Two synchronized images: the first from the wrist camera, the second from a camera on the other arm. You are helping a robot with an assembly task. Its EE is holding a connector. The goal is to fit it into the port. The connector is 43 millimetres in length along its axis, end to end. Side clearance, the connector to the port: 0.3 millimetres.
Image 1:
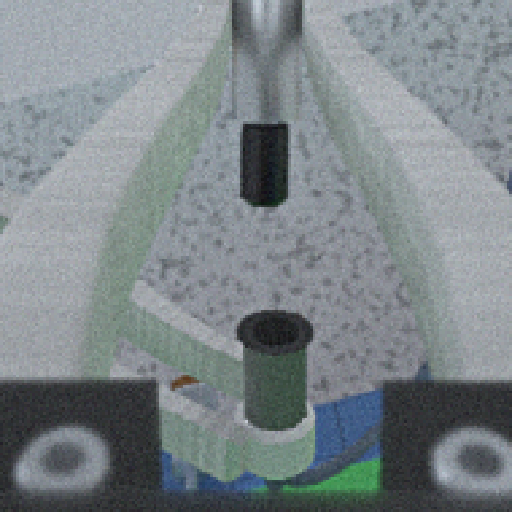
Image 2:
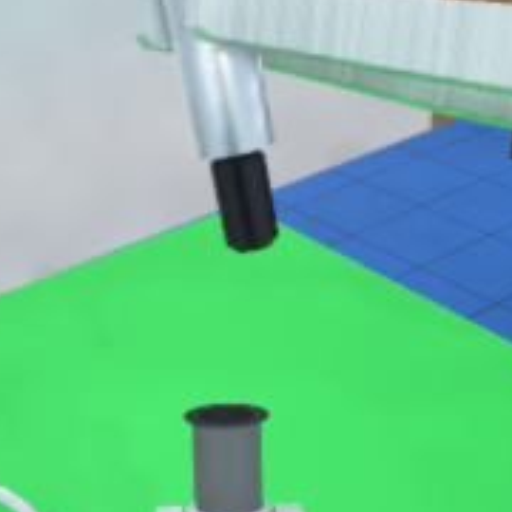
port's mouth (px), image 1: (275, 331)
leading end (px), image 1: (264, 203)
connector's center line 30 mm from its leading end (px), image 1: (266, 19)
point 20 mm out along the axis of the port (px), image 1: (275, 223)
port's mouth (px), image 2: (226, 415)
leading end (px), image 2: (253, 247)
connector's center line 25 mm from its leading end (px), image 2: (219, 67)
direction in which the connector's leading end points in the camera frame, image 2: [0.20, 0.88, 0.43]
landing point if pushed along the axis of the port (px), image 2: (256, 413)
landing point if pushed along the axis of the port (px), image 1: (264, 346)
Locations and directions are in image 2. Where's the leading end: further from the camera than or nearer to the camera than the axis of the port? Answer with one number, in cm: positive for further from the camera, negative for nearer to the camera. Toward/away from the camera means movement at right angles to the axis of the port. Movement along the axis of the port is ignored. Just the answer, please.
0.08
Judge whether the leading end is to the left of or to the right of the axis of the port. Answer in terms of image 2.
right
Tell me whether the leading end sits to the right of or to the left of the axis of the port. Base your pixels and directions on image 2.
right
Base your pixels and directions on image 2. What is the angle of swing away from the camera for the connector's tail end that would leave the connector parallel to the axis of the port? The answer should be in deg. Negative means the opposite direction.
5.4
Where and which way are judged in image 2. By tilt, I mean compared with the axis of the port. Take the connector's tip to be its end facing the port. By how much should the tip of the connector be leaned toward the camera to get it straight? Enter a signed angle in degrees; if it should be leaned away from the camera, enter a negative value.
5.4°
